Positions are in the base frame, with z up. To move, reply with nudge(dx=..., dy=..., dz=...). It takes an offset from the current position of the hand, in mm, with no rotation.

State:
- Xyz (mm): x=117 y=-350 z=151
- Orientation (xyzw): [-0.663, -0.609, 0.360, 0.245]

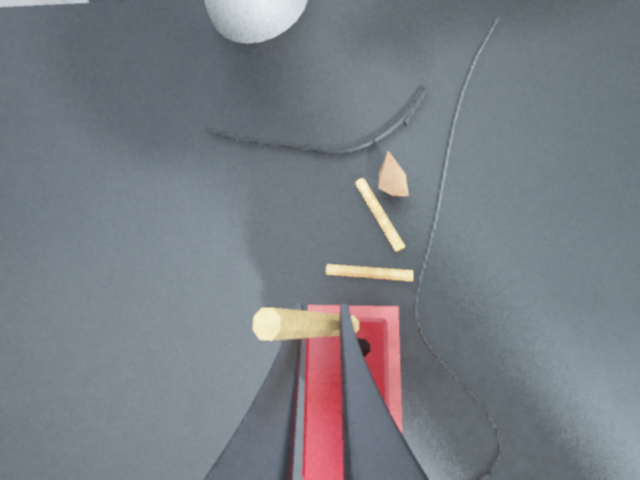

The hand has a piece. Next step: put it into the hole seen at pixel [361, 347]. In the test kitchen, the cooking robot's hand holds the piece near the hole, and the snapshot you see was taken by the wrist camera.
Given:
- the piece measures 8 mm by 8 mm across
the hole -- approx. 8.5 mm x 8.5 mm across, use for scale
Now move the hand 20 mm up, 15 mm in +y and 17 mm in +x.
nudge(dx=17, dy=15, dz=20)
